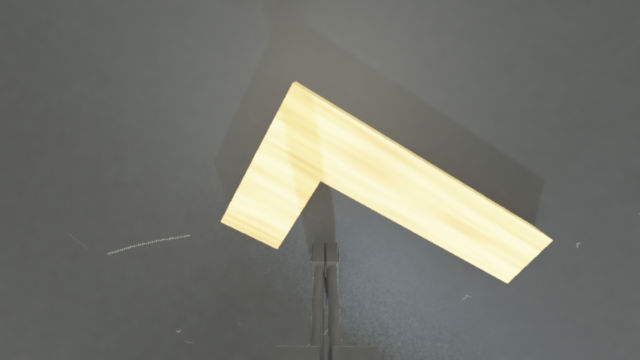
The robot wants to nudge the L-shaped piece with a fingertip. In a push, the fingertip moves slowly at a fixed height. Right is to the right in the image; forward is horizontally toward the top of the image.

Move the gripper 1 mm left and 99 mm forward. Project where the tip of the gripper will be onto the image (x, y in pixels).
(325, 57)

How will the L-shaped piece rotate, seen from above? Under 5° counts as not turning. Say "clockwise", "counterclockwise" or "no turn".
clockwise

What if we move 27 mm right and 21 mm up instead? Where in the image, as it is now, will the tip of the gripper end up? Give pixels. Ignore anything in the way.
(383, 293)

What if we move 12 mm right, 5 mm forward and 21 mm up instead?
(353, 283)

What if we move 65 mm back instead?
(324, 351)

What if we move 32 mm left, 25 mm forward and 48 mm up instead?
(229, 293)
